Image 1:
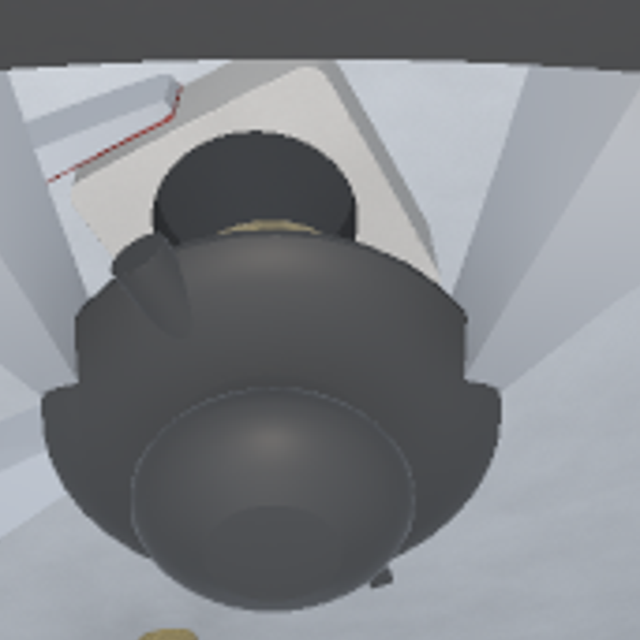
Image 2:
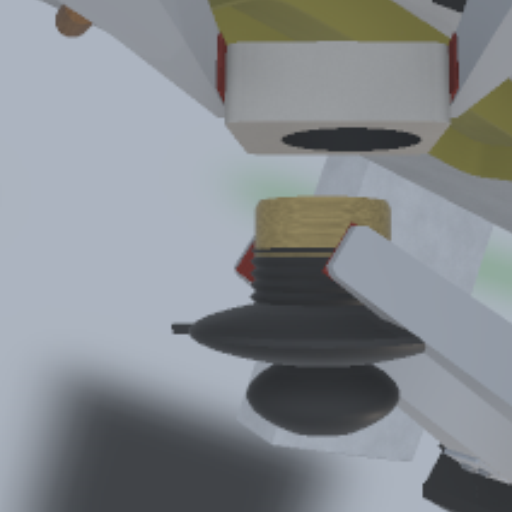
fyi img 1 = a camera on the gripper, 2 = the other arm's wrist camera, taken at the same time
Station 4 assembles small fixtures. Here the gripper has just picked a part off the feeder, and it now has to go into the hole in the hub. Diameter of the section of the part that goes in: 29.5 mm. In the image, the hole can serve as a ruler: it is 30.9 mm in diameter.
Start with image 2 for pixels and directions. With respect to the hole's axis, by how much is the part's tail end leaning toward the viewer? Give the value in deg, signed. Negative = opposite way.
0

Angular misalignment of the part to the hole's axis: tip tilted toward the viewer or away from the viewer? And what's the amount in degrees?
0 degrees
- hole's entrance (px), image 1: [254, 221]
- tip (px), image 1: [270, 304]
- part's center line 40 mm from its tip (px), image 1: [272, 495]
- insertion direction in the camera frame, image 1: [0.00, -0.74, 0.67]
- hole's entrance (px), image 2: [351, 140]
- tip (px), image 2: [323, 202]
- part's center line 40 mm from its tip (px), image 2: [323, 385]
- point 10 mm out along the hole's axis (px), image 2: [351, 185]
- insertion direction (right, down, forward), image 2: [0.00, -1.00, 0.07]
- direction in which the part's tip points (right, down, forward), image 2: [0.00, -1.00, 0.07]
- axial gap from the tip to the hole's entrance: 14 mm
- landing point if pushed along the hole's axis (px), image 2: [323, 140]
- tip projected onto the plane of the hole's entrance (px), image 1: [270, 254]
